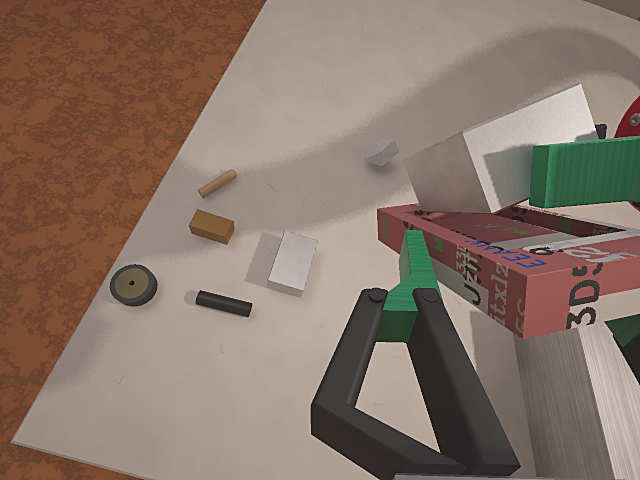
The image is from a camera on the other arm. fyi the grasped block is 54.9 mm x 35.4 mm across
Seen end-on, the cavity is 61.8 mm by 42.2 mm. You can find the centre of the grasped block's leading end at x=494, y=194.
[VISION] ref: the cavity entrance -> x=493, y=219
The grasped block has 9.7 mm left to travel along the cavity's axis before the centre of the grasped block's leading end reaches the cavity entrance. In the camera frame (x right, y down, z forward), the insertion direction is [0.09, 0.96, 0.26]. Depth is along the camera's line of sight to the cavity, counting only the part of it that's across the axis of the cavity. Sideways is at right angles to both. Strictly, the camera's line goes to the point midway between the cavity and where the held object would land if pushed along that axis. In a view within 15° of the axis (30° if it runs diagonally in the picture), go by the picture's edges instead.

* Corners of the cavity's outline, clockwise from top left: x=404, y=212, x=488, y=201, x=627, y=230, x=502, y=250

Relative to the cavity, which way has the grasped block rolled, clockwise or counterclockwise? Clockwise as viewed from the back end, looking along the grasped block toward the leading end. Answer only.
Clockwise

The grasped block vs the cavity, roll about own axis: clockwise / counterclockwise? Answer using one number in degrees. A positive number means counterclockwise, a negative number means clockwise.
-6

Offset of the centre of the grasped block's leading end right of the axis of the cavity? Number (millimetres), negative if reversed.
0.0

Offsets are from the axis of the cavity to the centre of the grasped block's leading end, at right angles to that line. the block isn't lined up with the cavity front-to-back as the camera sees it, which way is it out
forward, toward the camera
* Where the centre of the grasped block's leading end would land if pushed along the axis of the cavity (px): x=493, y=221
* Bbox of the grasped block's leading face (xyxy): [424, 167, 602, 214]
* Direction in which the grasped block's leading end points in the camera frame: [0.39, 0.92, 0.10]

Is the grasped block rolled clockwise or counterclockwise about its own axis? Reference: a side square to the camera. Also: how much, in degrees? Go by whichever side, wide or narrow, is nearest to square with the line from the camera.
Counterclockwise, 29°
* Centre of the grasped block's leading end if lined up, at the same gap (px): x=494, y=193

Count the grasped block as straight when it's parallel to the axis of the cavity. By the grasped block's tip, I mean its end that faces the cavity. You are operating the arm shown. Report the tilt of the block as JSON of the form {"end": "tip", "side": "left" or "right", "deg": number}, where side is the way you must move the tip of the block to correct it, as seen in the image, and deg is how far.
{"end": "tip", "side": "left", "deg": 20}

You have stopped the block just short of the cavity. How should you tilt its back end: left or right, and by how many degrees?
Right, 20°
